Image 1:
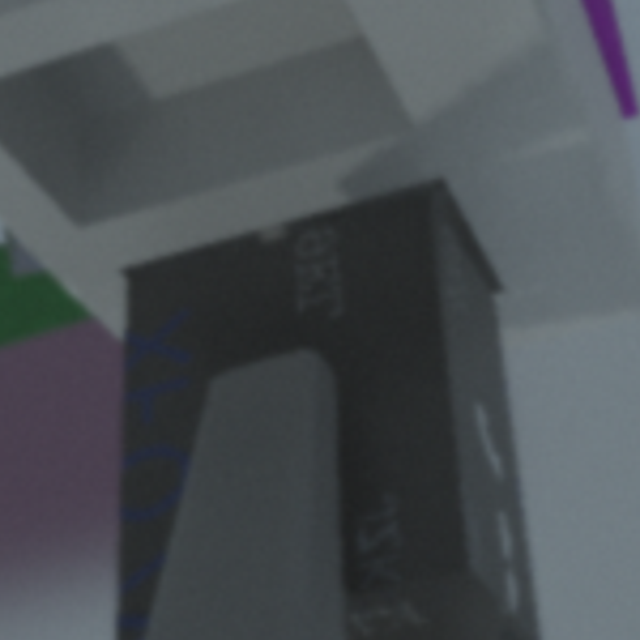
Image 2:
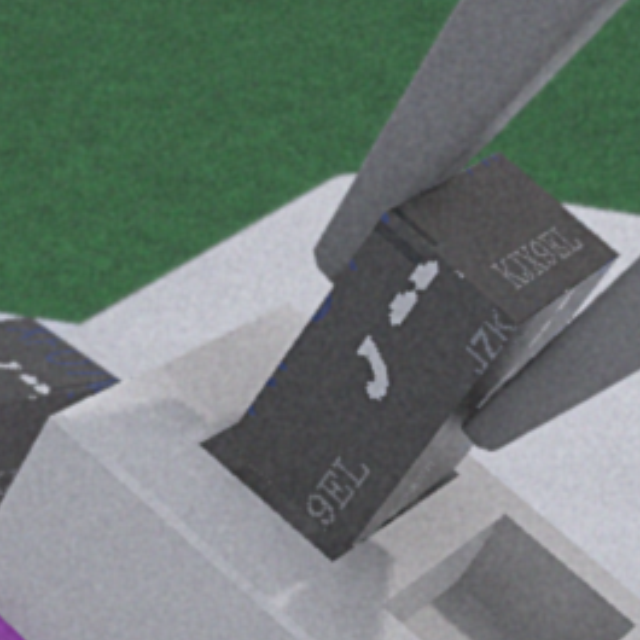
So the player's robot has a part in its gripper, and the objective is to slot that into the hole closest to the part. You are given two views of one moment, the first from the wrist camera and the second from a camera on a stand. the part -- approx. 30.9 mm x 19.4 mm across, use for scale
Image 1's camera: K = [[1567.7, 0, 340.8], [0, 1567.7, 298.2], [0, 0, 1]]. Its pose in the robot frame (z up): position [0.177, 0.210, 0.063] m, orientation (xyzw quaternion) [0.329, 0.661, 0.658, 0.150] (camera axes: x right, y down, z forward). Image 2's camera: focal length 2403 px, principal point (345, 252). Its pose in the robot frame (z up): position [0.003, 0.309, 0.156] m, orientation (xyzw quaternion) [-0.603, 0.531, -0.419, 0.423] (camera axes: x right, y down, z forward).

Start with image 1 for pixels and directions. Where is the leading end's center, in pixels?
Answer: (314, 291)
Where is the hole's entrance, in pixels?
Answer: (316, 280)
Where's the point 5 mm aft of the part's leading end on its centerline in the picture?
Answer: (317, 334)
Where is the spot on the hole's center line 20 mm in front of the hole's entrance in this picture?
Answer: (332, 462)
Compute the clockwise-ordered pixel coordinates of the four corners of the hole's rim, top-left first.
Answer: (116, 269), (443, 176), (505, 291), (209, 368)
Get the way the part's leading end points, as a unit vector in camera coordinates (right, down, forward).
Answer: [-0.05, -0.82, 0.57]
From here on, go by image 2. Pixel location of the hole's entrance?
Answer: (334, 460)
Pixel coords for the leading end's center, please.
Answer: (345, 454)
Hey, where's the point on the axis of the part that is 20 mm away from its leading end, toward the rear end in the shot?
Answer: (431, 338)
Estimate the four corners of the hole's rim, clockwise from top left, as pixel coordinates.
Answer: (198, 443), (335, 368), (460, 475), (332, 562)
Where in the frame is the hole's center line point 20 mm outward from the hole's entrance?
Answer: (411, 339)
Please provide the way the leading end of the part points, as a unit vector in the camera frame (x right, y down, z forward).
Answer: [-0.50, 0.72, 0.48]
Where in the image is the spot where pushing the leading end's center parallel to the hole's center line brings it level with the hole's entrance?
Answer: (339, 464)
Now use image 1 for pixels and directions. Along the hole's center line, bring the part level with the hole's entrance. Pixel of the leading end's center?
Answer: (313, 276)
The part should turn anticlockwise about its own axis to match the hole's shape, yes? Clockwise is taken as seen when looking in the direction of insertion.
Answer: no
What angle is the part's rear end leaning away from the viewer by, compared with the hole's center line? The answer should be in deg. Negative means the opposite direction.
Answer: -2
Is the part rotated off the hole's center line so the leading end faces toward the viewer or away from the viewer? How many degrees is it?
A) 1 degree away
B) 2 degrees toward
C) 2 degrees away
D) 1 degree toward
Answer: C
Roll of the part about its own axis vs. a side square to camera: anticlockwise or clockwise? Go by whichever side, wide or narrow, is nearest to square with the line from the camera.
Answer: anticlockwise
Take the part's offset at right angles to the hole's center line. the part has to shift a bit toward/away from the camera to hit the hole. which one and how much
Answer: away, 0.8 mm
